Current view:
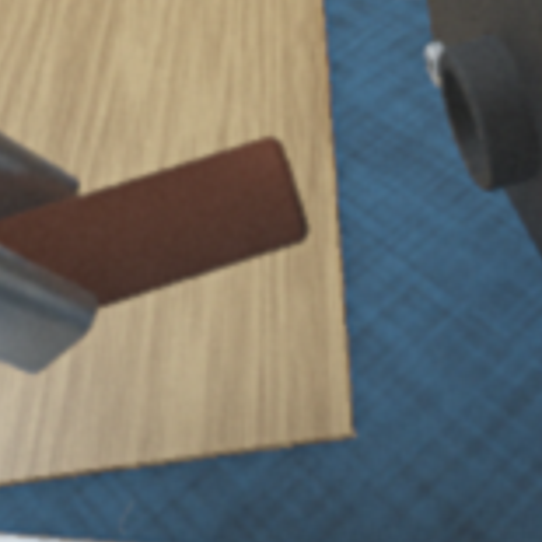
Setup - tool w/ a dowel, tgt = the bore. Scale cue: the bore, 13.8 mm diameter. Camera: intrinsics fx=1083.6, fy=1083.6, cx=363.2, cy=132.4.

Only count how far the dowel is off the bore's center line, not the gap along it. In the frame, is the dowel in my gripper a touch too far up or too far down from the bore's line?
down
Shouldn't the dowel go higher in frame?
Yes
